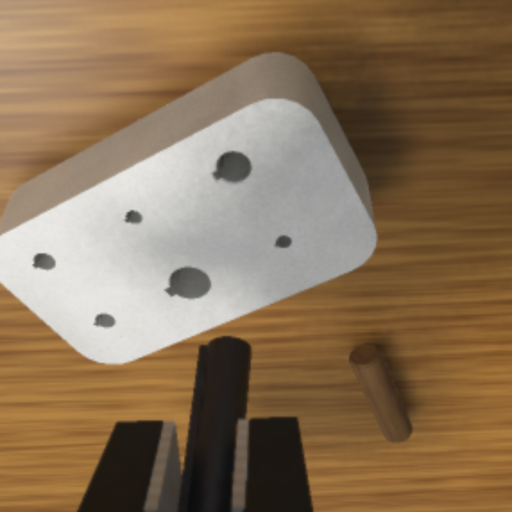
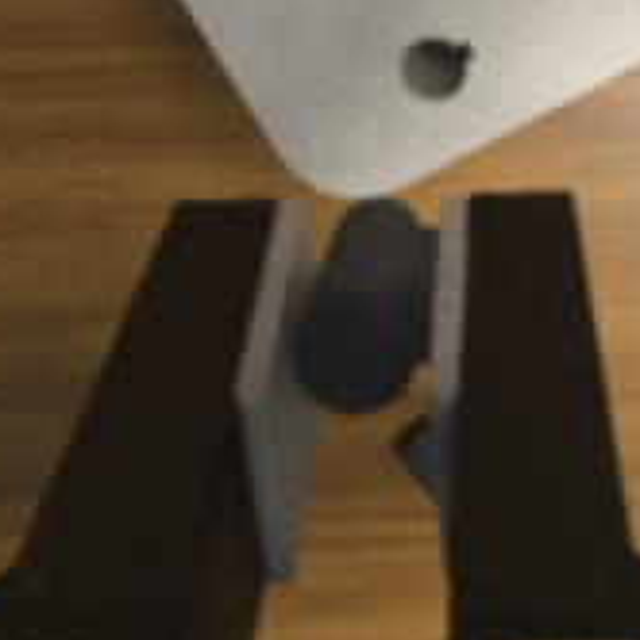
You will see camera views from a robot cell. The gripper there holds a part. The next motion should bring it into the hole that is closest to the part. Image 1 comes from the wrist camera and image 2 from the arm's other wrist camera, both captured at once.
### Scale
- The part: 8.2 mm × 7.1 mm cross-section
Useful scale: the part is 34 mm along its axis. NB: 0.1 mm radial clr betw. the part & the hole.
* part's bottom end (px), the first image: [229, 348]
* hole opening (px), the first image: [234, 167]
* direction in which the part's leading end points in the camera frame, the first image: [0.04, -0.85, 0.52]
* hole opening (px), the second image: [433, 69]

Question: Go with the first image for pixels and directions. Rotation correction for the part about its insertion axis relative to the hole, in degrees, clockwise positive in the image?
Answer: -27.2

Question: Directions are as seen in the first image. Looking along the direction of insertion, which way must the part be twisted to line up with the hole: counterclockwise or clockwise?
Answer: counterclockwise
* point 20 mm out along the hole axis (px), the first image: [230, 226]

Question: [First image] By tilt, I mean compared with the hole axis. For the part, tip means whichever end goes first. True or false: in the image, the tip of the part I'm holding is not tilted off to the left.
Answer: True
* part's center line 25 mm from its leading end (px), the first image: [213, 499]
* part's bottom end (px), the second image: [379, 240]
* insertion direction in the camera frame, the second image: [-0.02, -0.26, 0.97]
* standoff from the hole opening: 52.1 mm
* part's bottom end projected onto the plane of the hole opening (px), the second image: [425, 72]
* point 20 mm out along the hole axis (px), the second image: [420, 120]
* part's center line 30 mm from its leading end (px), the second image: [358, 335]

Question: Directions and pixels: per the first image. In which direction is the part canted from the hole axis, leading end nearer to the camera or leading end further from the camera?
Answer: nearer

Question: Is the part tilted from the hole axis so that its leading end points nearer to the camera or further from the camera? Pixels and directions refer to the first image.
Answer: nearer
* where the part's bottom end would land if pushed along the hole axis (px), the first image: [238, 166]

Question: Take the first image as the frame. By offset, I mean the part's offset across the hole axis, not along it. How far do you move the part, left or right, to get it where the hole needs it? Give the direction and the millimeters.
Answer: 0.8 mm left
